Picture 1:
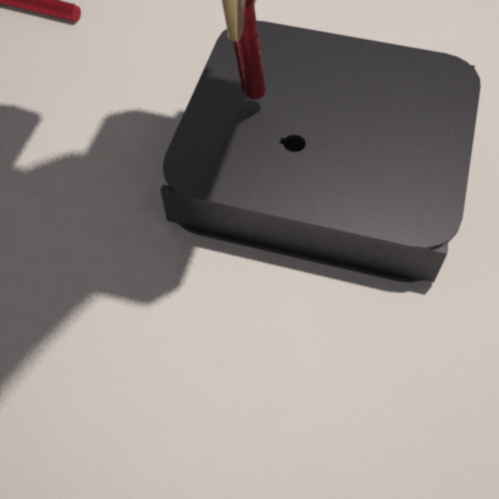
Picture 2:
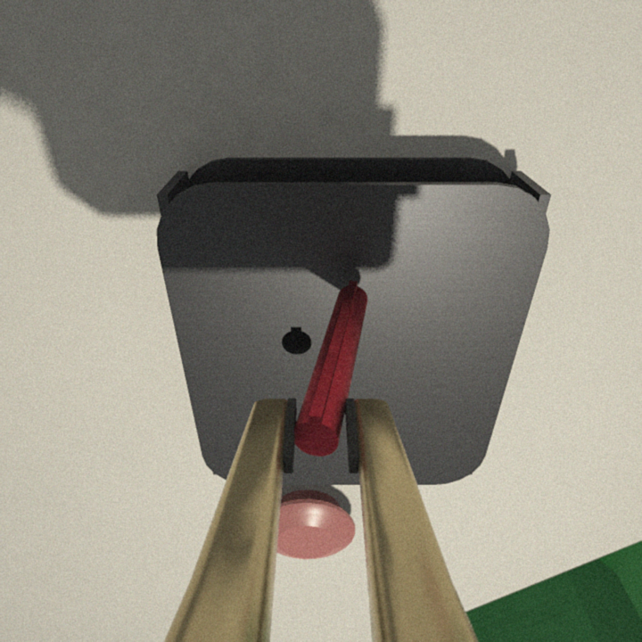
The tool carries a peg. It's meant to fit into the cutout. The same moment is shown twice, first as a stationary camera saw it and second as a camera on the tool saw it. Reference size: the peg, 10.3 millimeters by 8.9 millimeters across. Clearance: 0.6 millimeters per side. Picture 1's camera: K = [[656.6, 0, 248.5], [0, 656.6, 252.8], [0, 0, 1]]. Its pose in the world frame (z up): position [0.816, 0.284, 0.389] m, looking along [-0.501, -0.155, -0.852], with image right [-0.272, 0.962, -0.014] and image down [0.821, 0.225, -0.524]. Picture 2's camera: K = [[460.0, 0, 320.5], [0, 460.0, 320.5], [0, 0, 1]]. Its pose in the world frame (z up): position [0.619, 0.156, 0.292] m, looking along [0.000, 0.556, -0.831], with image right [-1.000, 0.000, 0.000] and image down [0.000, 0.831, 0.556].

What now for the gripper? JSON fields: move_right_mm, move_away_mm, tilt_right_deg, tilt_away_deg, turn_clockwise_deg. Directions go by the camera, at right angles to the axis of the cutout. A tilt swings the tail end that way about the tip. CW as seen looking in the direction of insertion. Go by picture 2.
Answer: {"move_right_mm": -17.4, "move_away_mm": 22.2, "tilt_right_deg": 11, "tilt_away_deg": 2, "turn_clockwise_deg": 0}
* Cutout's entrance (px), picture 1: [294, 143]
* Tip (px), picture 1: [255, 91]
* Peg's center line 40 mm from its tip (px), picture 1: [246, 29]
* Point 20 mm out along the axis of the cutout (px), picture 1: [296, 110]
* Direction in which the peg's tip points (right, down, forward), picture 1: [0.10, 0.37, 0.92]
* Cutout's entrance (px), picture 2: [296, 342]
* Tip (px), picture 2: [352, 298]
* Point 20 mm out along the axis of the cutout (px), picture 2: [293, 382]
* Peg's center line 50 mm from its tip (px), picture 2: [321, 417]
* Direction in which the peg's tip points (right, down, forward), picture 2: [0.18, -0.51, 0.84]
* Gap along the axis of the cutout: 8.9 mm
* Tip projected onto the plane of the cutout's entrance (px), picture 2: [351, 283]
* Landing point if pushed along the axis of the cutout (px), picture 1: [255, 105]
